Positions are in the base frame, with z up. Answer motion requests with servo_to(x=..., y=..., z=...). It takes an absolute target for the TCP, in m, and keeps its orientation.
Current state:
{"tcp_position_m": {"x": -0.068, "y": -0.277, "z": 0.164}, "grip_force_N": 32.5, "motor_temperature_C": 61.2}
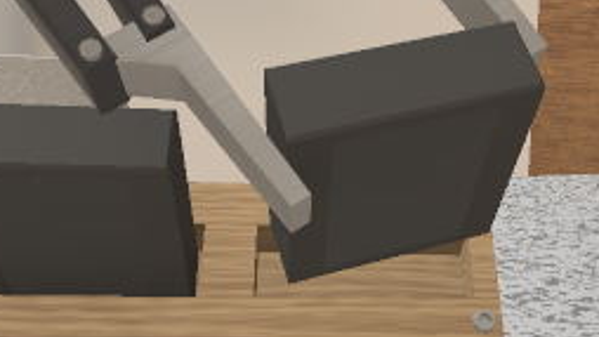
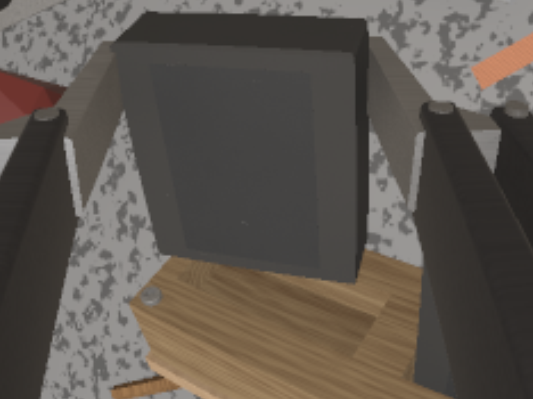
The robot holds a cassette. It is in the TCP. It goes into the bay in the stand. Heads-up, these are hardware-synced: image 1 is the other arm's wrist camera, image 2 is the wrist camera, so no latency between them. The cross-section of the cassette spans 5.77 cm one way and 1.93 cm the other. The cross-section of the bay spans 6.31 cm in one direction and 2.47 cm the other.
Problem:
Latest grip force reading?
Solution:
32.5 N
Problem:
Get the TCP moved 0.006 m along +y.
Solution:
servo_to(x=-0.068, y=-0.271, z=0.164)
